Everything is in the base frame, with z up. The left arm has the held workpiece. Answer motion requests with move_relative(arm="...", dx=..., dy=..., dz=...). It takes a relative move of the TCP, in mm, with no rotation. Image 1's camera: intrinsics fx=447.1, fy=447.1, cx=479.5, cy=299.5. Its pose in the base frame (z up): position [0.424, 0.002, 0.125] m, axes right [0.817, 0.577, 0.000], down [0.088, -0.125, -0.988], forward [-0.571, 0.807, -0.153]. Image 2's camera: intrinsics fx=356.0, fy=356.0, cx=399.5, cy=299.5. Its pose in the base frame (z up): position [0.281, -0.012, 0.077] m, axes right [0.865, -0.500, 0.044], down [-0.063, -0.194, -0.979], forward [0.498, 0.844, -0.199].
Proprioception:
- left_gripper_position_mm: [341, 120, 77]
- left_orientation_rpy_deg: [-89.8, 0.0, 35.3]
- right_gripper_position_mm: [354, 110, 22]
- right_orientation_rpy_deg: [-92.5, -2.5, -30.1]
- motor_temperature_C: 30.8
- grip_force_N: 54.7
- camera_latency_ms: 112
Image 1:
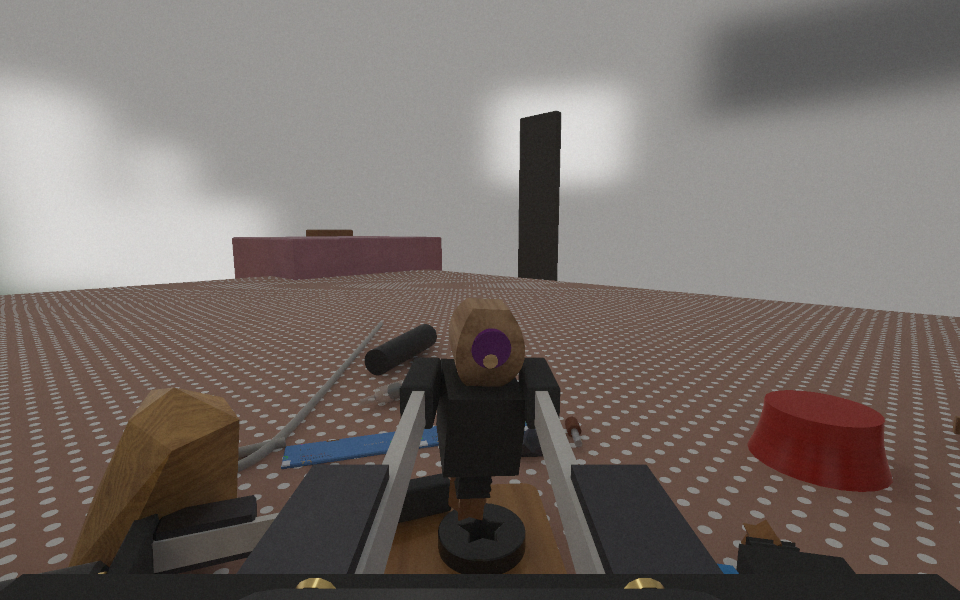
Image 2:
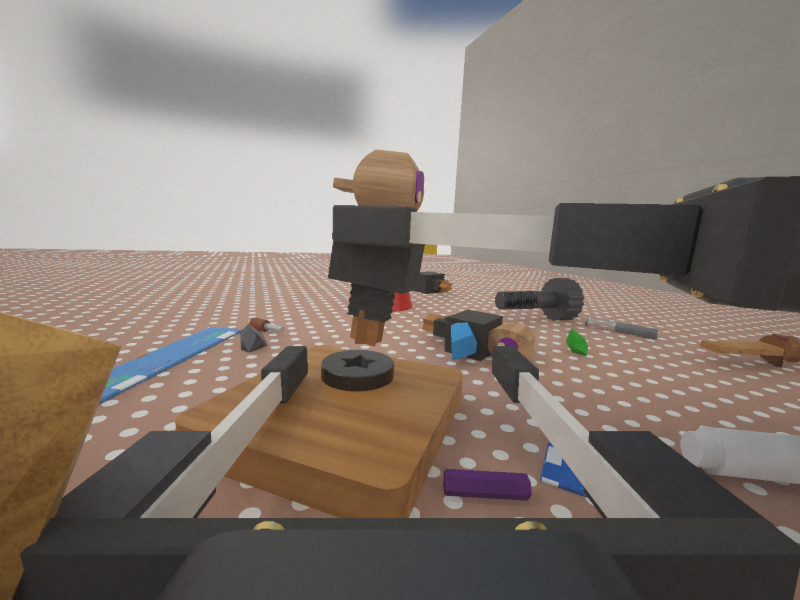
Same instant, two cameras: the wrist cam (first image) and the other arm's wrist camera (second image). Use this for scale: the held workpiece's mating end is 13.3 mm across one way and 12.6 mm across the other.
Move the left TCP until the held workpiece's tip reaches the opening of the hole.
move_relative(arm="left", dx=0, dy=8, dz=-12)
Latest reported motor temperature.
30.8 C
